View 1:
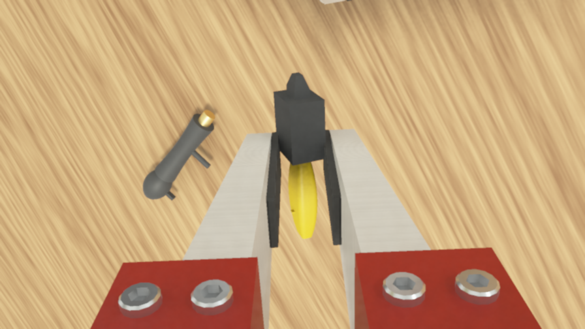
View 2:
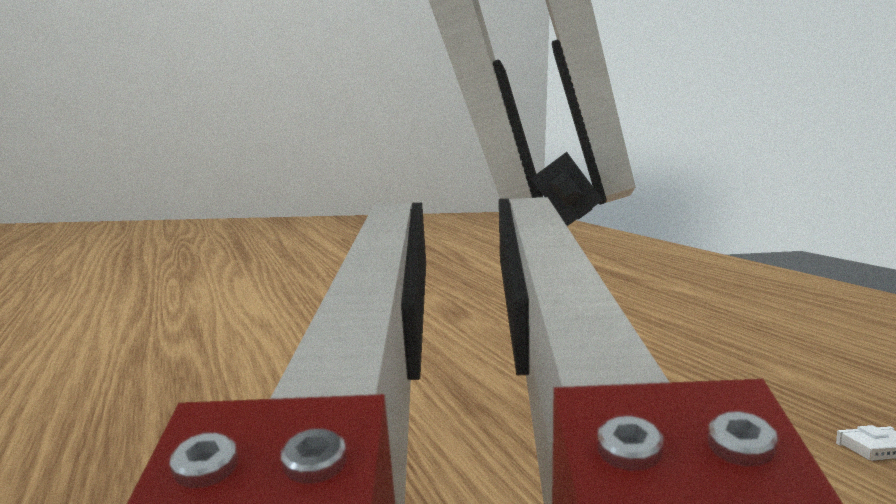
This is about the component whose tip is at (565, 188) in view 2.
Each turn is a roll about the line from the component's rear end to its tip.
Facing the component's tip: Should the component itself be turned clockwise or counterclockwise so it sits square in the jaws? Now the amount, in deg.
20° clockwise

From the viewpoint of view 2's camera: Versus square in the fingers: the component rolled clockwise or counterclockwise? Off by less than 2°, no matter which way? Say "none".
Counterclockwise

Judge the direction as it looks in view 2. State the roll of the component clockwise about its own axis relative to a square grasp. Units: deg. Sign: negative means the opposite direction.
-20
